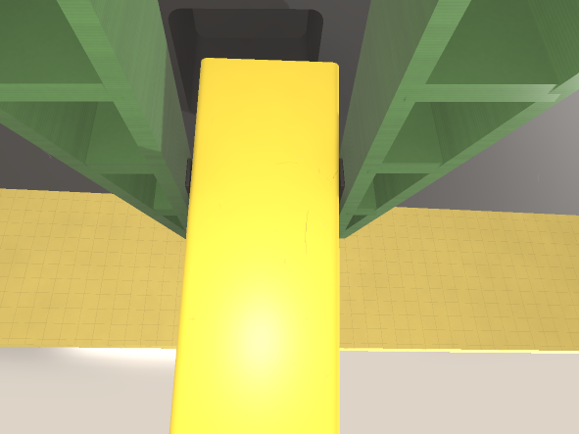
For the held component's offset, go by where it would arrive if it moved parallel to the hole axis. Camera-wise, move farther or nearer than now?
Nearer
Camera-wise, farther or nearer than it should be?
Farther
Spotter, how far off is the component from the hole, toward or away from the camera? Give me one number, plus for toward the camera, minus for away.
-6.0 mm
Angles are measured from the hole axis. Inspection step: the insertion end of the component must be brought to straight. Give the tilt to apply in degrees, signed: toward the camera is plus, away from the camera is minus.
-12°
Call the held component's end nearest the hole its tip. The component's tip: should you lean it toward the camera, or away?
away
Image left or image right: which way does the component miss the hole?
Image right
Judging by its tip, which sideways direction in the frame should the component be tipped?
Left
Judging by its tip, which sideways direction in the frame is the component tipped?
Right
